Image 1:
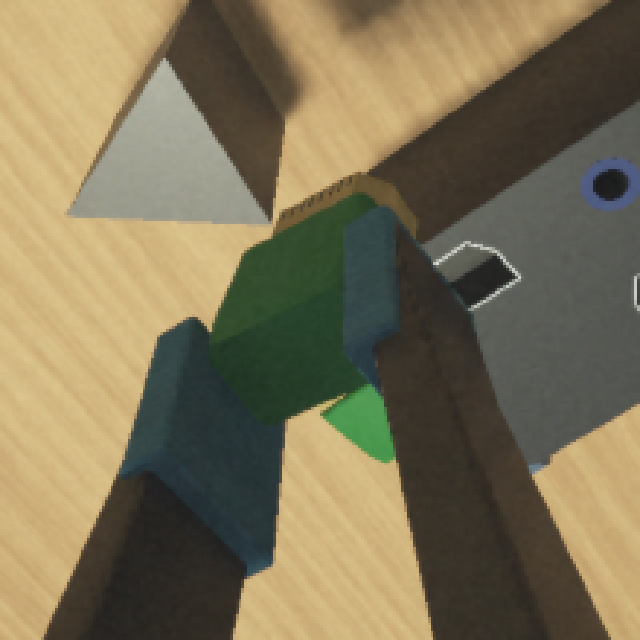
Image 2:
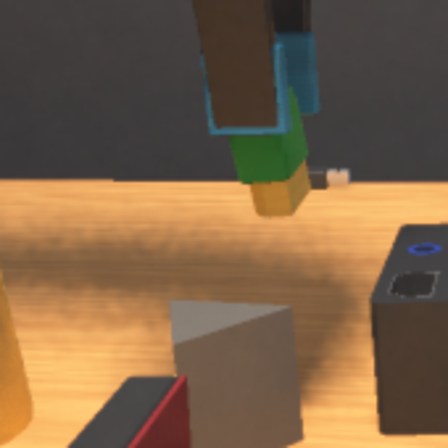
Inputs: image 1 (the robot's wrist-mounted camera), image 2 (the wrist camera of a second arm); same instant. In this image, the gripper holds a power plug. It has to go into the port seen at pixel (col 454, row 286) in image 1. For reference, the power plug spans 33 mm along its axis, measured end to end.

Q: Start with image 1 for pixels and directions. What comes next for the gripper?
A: Tilt the power plug's rear end 8 degrees right, pivoting on its leading end. Roll it 4 degrees counterclockwise, as seen from its rear end. Shift the power plug 19.0 mm right and 33.3 mm farther from the camera. Then guide it straight in.
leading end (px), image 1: [340, 219]
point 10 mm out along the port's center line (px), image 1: [459, 319]
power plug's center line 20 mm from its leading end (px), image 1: [318, 295]
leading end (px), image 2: [283, 204]
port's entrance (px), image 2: [413, 284]
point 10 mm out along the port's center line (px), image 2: [411, 252]
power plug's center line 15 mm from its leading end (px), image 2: [272, 157]
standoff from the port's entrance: 25.2 mm
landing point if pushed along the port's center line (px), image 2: [290, 283]
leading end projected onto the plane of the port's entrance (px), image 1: [342, 144]
